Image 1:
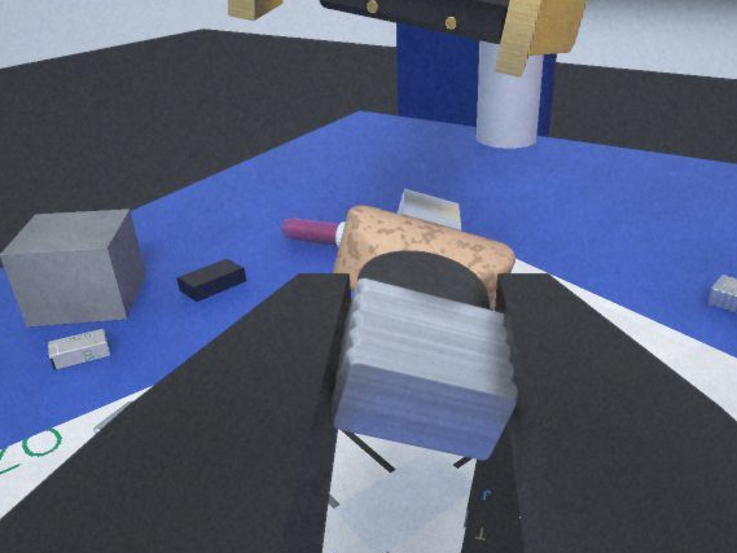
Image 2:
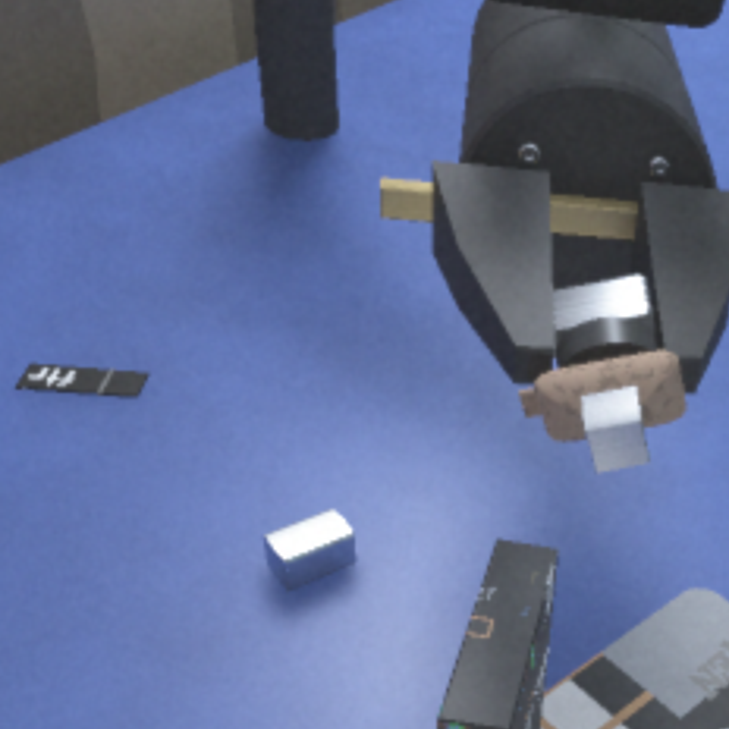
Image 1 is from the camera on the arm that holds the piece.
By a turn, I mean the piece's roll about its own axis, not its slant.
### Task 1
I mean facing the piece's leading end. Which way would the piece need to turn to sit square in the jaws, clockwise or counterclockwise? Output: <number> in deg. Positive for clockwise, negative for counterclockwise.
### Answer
17
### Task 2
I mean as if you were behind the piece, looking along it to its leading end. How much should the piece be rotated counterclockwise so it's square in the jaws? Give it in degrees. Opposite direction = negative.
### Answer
17
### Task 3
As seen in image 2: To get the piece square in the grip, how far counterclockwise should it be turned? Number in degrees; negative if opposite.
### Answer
-17
